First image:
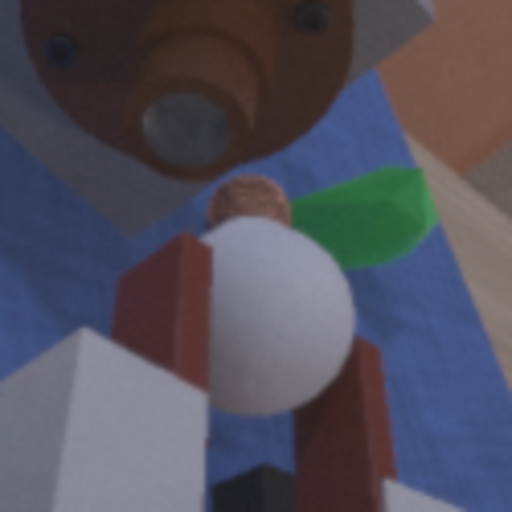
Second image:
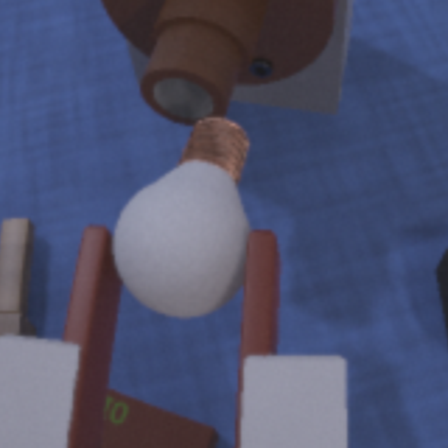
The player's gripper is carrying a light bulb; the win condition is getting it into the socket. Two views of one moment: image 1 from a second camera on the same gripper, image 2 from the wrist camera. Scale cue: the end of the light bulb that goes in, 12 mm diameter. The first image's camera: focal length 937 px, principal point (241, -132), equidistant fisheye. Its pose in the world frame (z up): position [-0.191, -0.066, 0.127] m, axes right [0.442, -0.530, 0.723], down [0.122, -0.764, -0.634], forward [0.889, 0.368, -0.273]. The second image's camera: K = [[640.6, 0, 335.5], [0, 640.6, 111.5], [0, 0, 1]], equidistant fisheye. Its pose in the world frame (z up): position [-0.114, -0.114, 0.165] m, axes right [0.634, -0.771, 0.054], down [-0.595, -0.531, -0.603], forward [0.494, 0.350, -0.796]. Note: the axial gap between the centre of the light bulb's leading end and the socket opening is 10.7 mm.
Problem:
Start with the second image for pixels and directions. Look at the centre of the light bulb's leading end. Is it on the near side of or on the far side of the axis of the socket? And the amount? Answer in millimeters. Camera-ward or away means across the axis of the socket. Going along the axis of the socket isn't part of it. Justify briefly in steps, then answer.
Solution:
The second image: leading end at (220, 137), socket at (183, 99)
The first image: leading end at (248, 207), socket at (186, 130)
Let g be the gap along the axis, d the offset away from the second image's camera, and s the offset to the right in the second image
s ≈ 9.8 mm
In the second image it looks 4.7 mm out along the axis: 0.82 g + 0.57 d - 0.02 s = 4.7
In the first image it looks 11.5 mm across the axis (right is positive): -0.76 d + 0.65 s = 11.5
Solving: g = 10.7 mm, d = -6.7 mm
=> near side, 6.7 mm

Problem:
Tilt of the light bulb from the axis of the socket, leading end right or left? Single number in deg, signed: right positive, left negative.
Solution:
+3

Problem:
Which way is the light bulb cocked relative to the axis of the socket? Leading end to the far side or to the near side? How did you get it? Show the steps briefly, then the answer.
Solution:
Leading end at (220, 137)
30 mm back along its center line: (177, 264)
If it were straight, that would be at (182, 277)
The difference has a component of 9.1 px to the near side
At about 2.01 px/mm, that's 9.1 / 2.01 = 4.5 mm
Its tail end leans asin(4.5 / 30) = 9° that way, so its leading end points to the far side
=> far side
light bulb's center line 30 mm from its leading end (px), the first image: (254, 337)
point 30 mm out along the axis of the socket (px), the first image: (151, 259)
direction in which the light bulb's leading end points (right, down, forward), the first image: [-0.02, -0.19, 0.98]
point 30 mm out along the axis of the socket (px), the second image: (142, 222)
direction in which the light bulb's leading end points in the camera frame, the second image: [0.13, -0.68, 0.72]
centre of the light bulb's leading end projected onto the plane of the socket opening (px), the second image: (233, 95)
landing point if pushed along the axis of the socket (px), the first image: (254, 165)
